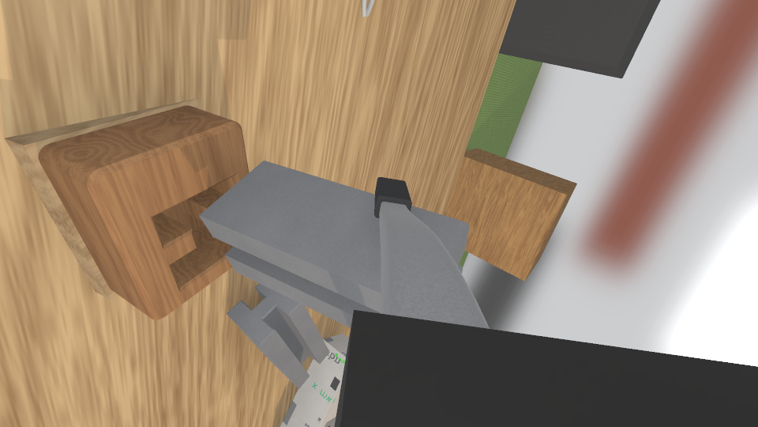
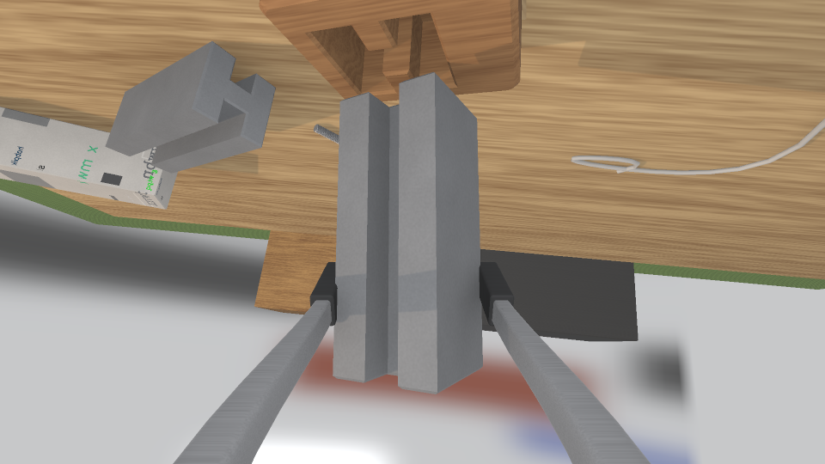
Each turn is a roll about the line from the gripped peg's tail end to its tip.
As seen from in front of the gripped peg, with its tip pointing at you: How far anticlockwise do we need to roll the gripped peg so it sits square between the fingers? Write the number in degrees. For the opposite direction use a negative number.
30
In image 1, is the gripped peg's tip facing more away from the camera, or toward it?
away
